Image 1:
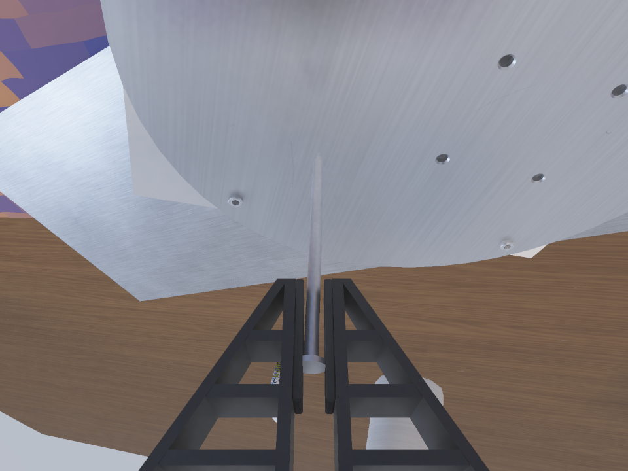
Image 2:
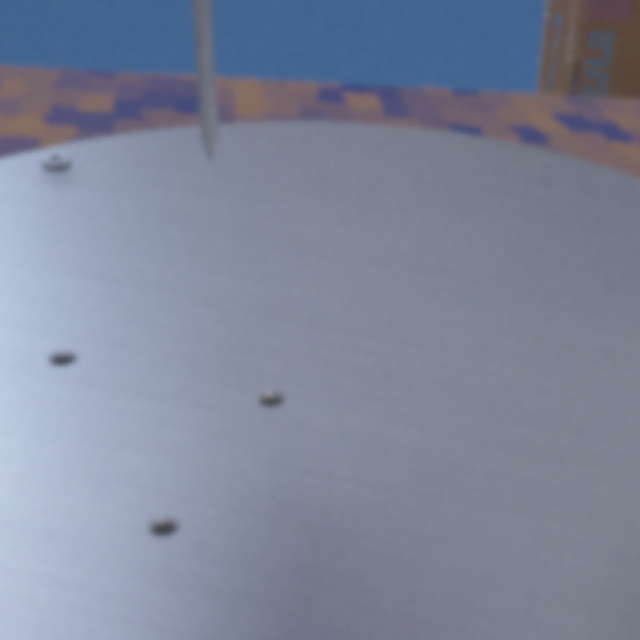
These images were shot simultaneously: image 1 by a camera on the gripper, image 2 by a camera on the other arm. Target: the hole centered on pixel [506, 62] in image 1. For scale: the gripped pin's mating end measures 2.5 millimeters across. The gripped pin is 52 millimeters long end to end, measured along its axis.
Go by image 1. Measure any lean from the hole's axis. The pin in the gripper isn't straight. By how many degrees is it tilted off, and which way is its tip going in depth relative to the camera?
2°, tip away from the camera

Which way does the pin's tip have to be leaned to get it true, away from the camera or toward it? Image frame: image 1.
Toward

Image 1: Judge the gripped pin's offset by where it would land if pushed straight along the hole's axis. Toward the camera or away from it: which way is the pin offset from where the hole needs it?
Away

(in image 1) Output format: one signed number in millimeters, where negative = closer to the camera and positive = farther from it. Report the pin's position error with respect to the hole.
0.7

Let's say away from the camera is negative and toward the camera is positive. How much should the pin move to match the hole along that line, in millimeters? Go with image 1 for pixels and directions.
+0.7 mm

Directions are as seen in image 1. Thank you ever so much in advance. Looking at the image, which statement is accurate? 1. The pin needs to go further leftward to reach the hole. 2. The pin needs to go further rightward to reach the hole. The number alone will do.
2

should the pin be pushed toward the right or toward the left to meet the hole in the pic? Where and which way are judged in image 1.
toward the right

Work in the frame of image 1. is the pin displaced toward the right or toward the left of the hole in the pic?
toward the left
